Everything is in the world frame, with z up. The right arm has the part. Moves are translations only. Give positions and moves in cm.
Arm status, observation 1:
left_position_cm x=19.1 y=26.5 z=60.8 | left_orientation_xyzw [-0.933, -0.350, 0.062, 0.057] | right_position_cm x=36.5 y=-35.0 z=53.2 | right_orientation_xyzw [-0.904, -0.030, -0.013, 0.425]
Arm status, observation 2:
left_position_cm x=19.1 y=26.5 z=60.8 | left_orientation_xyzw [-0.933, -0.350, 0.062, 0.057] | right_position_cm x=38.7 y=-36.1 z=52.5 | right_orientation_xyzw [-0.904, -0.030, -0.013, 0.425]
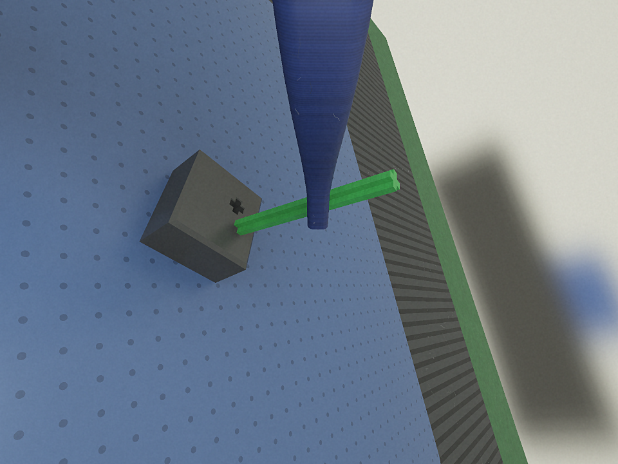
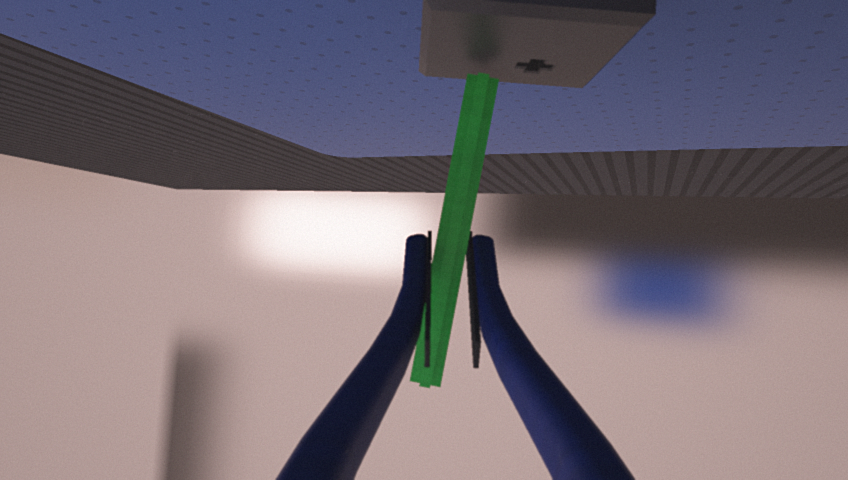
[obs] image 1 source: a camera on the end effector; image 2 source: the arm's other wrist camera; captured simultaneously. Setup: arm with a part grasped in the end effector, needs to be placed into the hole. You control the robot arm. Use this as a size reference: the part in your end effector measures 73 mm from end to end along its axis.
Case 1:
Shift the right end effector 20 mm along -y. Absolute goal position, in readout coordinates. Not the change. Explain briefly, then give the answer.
Now at x=38.7 y=-36.1 z=52.5
Move by x=0.0 y=-2.0 z=0.0
x: 38.7 + 0.0 = 38.7
y: -36.1 - 2.0 = -38.1
z: 52.5 + 0.0 = 52.5
Answer: x=38.7 y=-38.1 z=52.5
